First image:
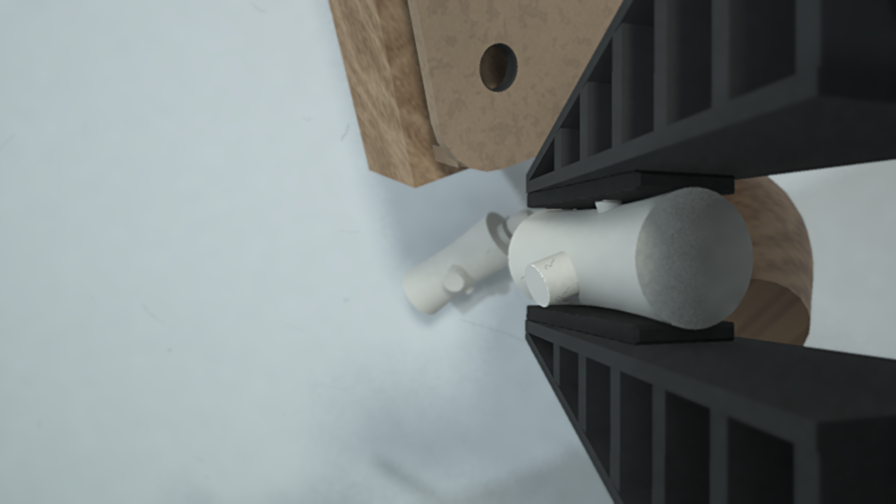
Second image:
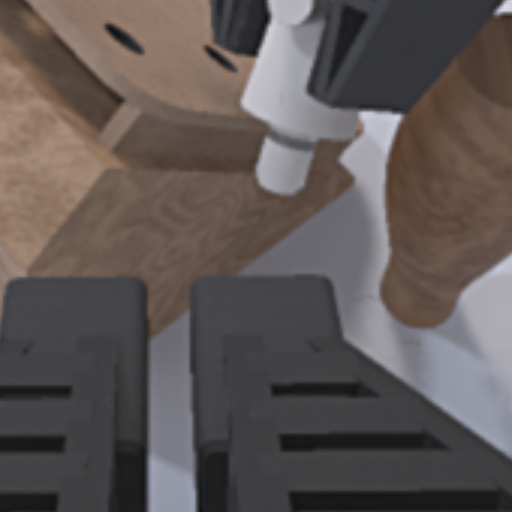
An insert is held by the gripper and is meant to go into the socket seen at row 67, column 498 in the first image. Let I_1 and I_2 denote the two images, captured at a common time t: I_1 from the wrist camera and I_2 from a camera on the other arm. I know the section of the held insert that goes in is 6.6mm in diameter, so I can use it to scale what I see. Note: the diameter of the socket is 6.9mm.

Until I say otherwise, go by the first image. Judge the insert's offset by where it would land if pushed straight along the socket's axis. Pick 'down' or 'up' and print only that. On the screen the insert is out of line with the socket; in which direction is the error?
down

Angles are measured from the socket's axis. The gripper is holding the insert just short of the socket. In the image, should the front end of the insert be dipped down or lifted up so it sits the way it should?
up

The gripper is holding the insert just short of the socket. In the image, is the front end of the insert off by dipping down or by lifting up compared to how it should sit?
down

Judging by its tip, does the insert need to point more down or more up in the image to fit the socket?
up

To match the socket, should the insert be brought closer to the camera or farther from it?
Closer

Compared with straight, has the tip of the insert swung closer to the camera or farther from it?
farther
